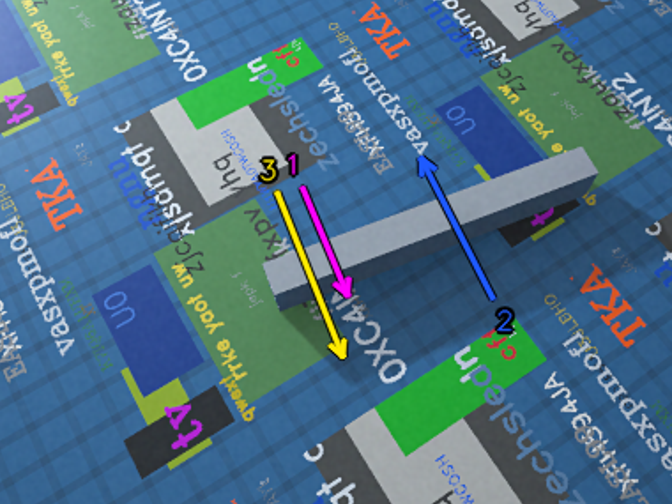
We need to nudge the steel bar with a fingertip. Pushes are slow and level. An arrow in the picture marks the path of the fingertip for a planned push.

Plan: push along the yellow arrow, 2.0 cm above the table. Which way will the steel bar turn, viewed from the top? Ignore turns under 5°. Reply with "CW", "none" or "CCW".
CCW
